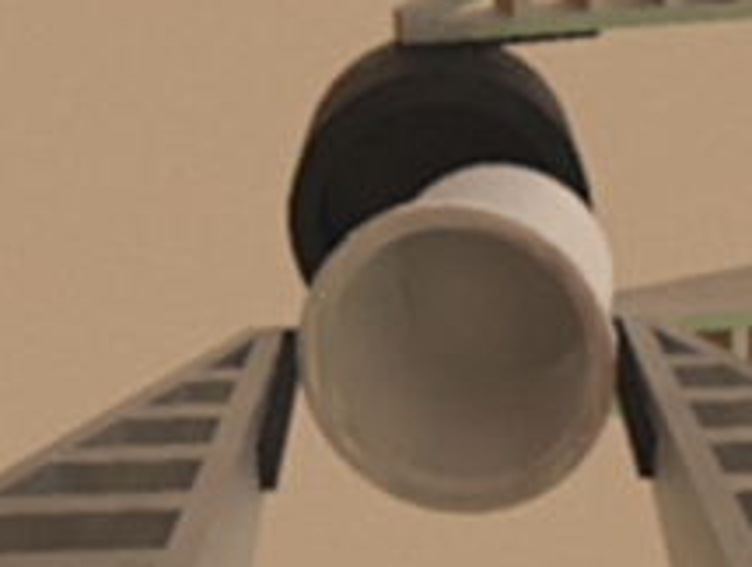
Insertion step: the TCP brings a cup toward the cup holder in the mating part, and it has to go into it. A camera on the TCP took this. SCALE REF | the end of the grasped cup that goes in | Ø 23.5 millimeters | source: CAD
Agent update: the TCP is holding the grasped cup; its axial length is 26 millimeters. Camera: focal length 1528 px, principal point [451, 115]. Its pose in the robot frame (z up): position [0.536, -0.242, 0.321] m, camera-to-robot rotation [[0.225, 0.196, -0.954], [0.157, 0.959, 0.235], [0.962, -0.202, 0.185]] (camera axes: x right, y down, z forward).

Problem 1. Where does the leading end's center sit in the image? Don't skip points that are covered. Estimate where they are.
[500, 275]
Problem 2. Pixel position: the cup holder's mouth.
[440, 220]
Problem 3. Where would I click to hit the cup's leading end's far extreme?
[505, 381]
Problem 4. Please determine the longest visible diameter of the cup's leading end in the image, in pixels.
224 px
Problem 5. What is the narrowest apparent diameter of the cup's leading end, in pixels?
210 px
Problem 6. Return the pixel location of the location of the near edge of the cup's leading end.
[494, 165]
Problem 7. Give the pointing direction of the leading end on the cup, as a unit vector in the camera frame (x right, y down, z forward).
[0.19, -0.19, 0.96]
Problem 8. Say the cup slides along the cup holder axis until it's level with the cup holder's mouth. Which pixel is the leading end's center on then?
[496, 244]
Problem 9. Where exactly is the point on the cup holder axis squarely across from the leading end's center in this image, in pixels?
[440, 249]
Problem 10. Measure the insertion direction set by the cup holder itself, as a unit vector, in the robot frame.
[-0.98, -0.01, 0.22]
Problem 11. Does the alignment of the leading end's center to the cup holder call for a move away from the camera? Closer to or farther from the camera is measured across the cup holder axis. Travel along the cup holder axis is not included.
no
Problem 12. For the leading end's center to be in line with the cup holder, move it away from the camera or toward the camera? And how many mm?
toward, 3 mm
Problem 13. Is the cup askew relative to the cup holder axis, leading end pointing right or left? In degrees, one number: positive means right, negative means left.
11
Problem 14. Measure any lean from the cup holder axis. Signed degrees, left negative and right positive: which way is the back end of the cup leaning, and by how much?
-11°
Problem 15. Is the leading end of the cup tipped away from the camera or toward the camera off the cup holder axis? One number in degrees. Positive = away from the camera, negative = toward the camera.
3
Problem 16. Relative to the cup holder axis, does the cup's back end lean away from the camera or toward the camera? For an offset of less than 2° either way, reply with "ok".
toward
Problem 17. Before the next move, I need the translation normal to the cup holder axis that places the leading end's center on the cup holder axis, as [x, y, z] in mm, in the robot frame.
[-1.2, -3.8, -5.6]
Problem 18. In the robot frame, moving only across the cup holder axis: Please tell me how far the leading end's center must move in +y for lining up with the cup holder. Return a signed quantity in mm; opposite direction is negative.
-4
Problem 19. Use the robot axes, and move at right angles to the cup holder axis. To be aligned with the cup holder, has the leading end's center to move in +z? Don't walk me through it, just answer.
no
